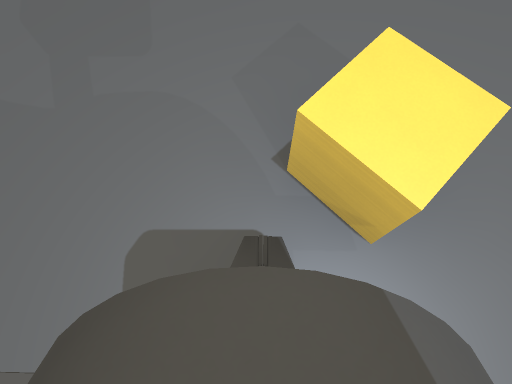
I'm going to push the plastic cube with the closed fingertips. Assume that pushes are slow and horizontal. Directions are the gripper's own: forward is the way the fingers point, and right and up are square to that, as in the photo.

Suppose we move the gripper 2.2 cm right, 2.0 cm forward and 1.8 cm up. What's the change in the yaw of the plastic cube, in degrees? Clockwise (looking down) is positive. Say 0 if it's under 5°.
8

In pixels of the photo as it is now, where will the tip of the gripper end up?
(327, 164)

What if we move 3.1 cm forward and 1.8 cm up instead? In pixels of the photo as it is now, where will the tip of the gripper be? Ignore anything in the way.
(264, 152)
